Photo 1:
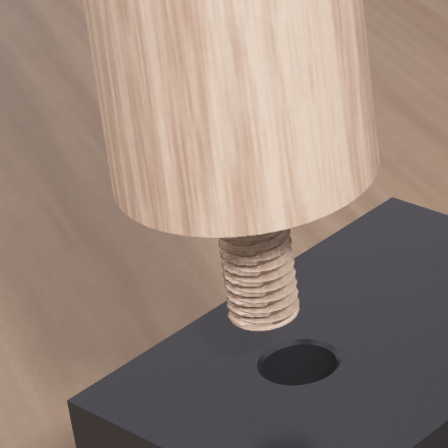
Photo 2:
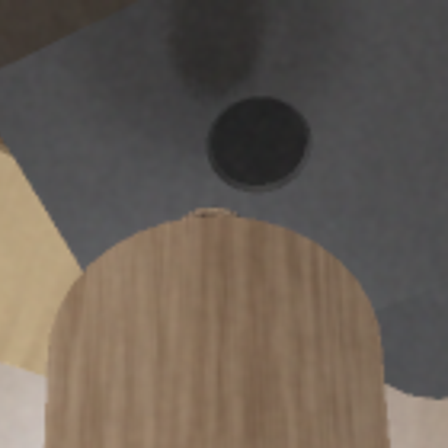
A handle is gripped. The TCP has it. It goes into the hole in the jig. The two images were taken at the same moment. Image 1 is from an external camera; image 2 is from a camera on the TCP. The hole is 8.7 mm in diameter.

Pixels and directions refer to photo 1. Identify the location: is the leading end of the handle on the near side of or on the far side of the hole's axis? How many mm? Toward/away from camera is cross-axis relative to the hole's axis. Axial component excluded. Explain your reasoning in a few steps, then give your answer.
Photo 1: tip at (264, 313), hole at (298, 361)
Photo 2: tip at (211, 244), hole at (259, 145)
Let g be the gap along the axis, d the offset away from photo 1's camera, and s the offset to the right in photo 1
s ≈ -3.2 mm
In photo 1 it looks 5.6 mm out along the axis: 0.84 g + 0.54 d = 5.6
In photo 2 it looks 7.9 mm out along the axis: 0.52 g - 0.8 d + 0.32 s = 7.9
Solving: g = 9.8 mm, d = -4.8 mm
Final answer: 4.8 mm to the near side
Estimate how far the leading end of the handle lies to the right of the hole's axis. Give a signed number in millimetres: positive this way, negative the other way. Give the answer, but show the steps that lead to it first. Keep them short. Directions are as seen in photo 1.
Tip at (264, 313), hole at (298, 361)
Gap along the axis ≈ 9.8 mm
Pushed straight in, it lands at (274, 388)
Its miss has a component of 27.9 px left
Scale that way ≈ 8.86 px/mm
Offset = 27.9 / 8.86 = 3.1 mm
Final answer: -3.1
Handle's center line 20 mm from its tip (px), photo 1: (243, 149)
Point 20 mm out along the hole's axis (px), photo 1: (280, 207)
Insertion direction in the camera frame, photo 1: [0.10, 0.88, 0.46]
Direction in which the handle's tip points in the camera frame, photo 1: [0.10, 0.88, 0.46]
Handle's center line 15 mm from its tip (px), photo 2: (213, 347)
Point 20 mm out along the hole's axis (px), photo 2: (265, 275)
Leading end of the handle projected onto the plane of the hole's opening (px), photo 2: (209, 182)
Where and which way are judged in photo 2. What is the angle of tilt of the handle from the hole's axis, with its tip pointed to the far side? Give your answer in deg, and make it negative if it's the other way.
0
